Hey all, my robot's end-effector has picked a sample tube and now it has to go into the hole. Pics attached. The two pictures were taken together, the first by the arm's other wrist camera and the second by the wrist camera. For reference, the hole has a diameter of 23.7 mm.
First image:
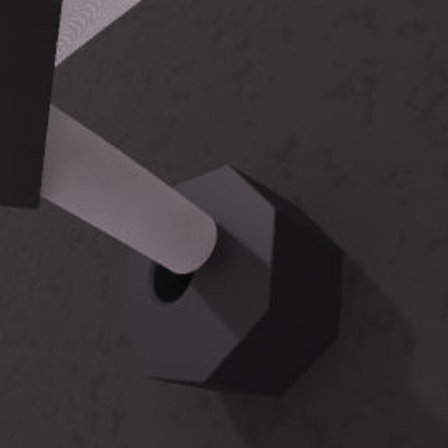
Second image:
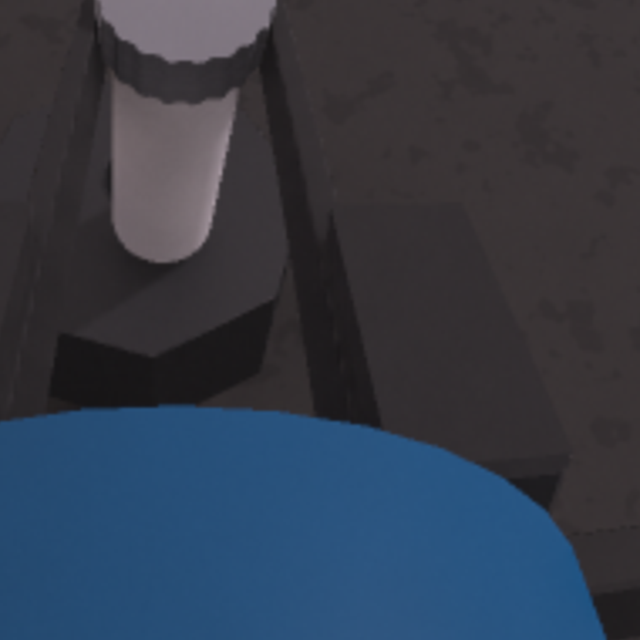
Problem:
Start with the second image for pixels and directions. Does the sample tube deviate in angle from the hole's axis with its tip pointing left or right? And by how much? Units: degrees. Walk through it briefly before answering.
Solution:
Tip at (161, 218)
50 mm back along its center line: (173, 110)
If it were straight, that would be at (163, 74)
The difference has a component of 9.5 px right
At about 5.34 px/mm, that's 9.5 / 5.34 = 1.8 mm
Its tail end leans asin(1.8 / 50) = 2° that way, so its tip points left
=> 2° left

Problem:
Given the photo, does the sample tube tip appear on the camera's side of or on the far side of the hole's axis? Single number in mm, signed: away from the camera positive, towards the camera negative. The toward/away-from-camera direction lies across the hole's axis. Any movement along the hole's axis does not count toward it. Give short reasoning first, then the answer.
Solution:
The second image: tip at (161, 218), hole at (153, 173)
The first image: tip at (191, 244), hole at (170, 270)
Let g be the gap along the axis, d the offset away from the second image's camera, and s the offset to the right in the second image
s ≈ 1.9 mm
In the second image it looks -10.4 mm out along the axis: 0.59 g + 0.81 d - 0.01 s = -10.4
In the first image it looks -3.6 mm out along the axis: 0.8 g + 0.49 d + 0.35 s = -3.6
Solving: g = 4.5 mm, d = -16.1 mm
=> -16.1

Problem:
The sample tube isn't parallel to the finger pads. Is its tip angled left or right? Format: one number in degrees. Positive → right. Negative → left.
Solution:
-3

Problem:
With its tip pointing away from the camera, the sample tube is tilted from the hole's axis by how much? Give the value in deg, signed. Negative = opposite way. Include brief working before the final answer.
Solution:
If it were straight, the sample tube would be seen about 33° from end-on
It's seen about 24° from end-on
Its tail end leans 33 - 24 = 9° towards the camera, so its tip points away from the camera
=> 9
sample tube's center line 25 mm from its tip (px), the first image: (142, 211)
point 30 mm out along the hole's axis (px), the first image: (102, 245)
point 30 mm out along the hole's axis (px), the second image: (154, 93)
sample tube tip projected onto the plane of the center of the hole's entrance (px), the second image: (161, 228)
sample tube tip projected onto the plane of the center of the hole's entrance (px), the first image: (200, 247)

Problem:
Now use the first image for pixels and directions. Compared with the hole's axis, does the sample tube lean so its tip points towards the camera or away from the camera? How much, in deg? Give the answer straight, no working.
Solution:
6° away

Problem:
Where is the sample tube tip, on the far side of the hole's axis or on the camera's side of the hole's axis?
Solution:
camera's side

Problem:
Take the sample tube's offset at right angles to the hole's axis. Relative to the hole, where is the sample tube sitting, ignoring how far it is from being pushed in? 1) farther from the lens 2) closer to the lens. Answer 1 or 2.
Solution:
2
